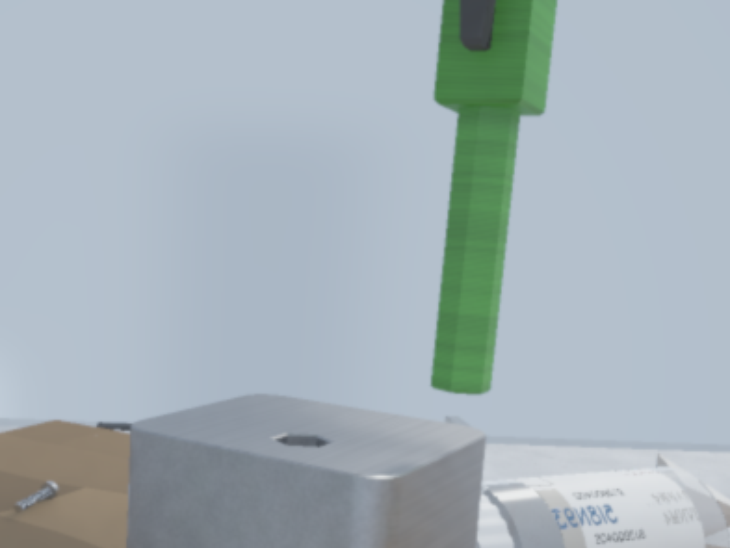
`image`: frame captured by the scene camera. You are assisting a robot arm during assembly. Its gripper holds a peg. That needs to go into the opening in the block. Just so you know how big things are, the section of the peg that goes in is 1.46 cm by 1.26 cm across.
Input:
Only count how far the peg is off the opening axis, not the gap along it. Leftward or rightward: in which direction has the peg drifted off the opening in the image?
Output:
Rightward

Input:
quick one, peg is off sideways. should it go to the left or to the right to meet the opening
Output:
to the left

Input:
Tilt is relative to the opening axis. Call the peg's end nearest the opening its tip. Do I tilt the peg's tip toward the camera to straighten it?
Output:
No.

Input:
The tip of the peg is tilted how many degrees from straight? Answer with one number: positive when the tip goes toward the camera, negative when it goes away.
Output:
+2°
